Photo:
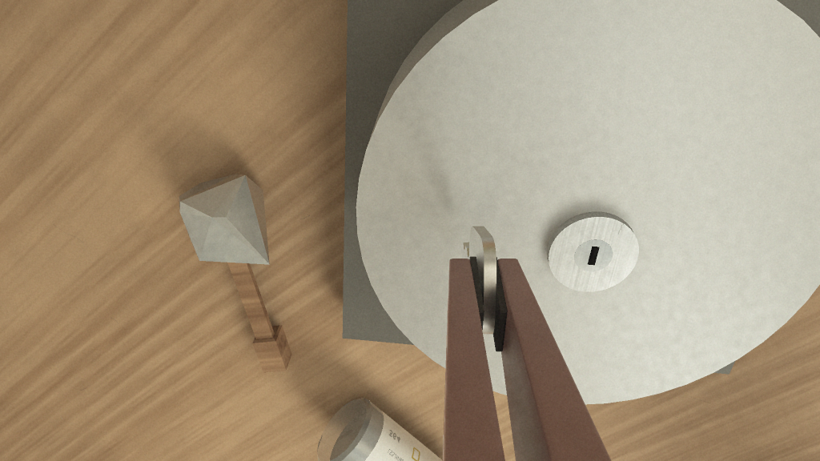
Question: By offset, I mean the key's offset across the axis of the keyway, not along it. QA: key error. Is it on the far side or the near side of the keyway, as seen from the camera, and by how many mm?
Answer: Near side, 16.1 mm
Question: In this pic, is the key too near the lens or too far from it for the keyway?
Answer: Too near
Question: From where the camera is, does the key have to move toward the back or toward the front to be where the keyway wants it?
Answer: back
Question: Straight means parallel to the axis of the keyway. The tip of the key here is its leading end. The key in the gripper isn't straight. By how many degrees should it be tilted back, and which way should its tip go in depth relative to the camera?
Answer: 16°, tip toward the camera
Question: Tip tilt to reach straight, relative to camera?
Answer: 16° toward the camera.
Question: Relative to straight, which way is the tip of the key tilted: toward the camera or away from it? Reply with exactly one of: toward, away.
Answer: away
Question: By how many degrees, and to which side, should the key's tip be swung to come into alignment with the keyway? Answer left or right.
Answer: 10 degrees, right
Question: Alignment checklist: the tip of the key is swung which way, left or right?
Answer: left
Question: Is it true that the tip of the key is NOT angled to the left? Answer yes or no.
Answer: no
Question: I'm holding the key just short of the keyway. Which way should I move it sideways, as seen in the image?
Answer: Right.
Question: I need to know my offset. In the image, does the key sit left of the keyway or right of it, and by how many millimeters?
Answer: Left of it, 41.6 mm
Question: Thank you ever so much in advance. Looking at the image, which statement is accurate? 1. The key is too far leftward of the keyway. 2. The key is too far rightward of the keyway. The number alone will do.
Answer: 1
